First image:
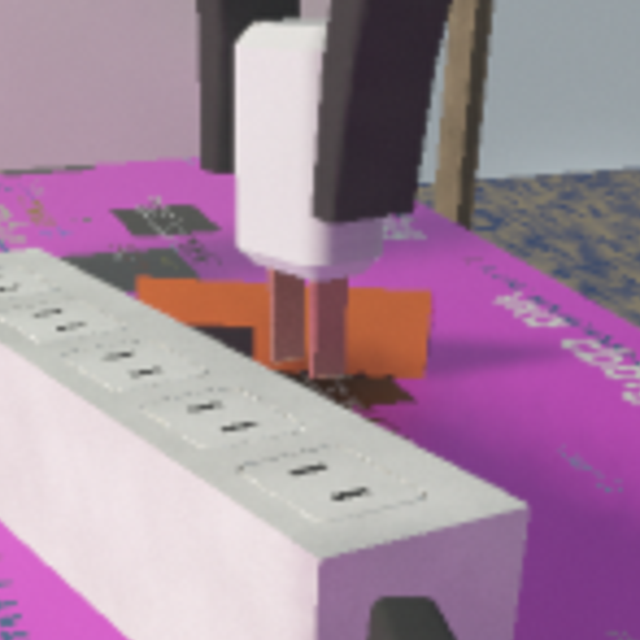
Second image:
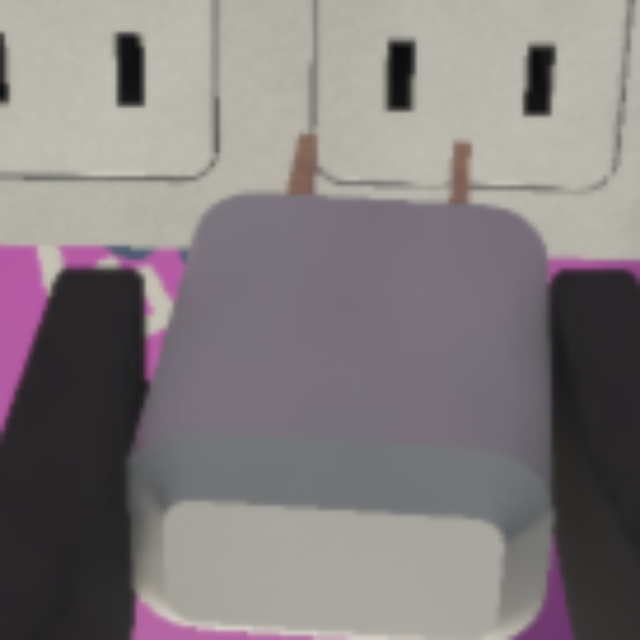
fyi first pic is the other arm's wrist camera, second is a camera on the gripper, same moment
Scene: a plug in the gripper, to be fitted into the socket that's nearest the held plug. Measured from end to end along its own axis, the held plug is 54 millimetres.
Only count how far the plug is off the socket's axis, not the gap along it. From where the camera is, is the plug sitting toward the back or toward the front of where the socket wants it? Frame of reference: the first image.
back
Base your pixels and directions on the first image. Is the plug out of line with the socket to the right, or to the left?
left
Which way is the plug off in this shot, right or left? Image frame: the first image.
It's off to the left.
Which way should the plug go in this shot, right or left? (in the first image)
It should go right.
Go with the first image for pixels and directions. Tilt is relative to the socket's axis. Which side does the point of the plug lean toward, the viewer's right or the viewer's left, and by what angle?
The viewer's right, 2°
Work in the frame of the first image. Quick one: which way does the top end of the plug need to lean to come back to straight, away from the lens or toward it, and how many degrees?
Toward the lens, 3°
